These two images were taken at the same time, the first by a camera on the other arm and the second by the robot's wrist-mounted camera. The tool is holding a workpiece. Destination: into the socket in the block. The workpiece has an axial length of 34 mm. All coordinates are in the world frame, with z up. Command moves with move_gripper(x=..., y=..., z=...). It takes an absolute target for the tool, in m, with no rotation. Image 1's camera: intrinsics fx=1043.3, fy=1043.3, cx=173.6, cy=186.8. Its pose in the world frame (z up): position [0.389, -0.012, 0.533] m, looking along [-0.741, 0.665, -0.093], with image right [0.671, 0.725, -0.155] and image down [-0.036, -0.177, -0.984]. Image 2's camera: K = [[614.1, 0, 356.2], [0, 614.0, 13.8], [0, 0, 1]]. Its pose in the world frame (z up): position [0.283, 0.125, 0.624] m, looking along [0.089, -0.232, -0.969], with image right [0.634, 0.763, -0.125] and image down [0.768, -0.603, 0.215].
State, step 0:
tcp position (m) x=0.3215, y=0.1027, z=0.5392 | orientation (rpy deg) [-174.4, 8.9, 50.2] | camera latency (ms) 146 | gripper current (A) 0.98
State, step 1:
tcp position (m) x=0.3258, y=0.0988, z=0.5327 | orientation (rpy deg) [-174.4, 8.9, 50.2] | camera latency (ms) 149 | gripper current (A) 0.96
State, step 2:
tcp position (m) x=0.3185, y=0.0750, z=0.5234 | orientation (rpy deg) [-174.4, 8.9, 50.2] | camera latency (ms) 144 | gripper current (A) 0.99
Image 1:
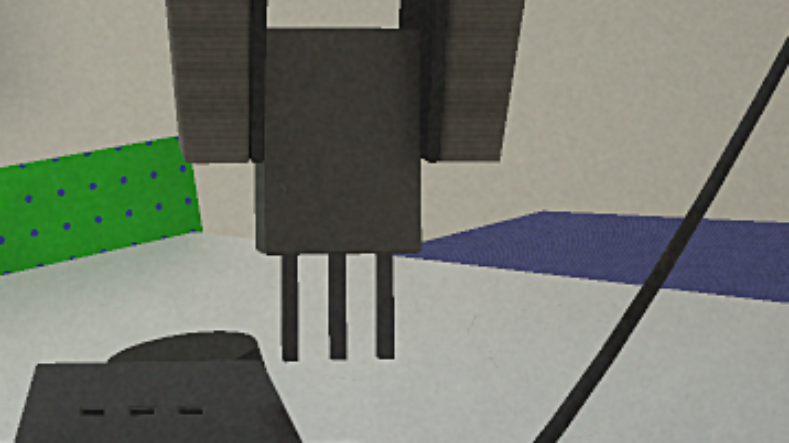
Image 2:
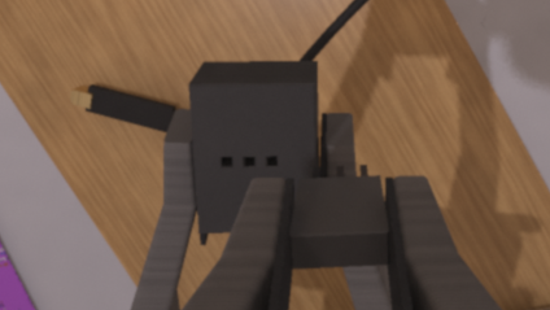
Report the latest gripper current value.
0.99 A
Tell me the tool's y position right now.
0.0750
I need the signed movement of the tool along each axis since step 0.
x=-0.0030, y=-0.0277, z=-0.0158
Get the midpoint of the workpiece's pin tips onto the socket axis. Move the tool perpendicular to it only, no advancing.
move_gripper(x=0.3060, y=0.0590, z=0.5265)
